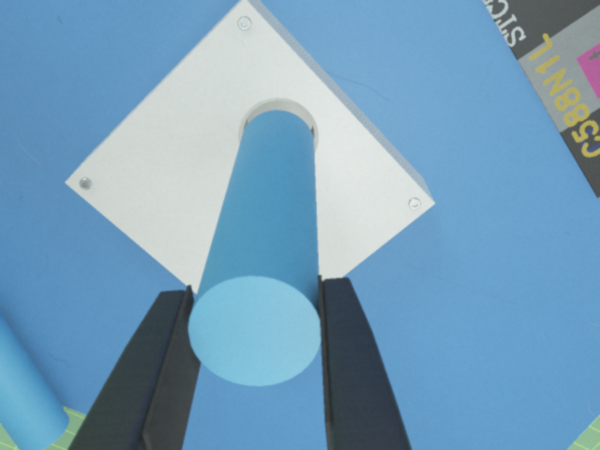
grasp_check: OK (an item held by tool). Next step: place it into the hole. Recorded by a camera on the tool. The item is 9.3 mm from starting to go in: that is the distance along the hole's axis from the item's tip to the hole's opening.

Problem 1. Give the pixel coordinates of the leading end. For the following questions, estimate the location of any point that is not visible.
[277, 145]

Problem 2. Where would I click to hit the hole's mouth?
[278, 137]

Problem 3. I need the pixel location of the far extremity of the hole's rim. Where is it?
[275, 170]

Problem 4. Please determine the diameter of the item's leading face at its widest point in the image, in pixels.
74

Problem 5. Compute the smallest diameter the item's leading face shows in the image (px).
70

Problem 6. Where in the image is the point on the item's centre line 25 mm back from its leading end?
[274, 172]

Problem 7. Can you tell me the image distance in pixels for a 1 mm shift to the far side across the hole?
2.7

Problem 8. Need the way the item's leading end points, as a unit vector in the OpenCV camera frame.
[0.01, -0.44, 0.90]

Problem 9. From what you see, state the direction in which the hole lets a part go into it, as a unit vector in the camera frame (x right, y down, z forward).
[0.00, -0.44, 0.90]

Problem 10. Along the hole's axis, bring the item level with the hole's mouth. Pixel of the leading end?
[278, 137]

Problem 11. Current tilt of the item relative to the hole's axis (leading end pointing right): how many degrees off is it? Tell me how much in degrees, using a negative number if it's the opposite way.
0

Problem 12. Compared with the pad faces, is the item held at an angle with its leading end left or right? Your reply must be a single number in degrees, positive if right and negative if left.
0
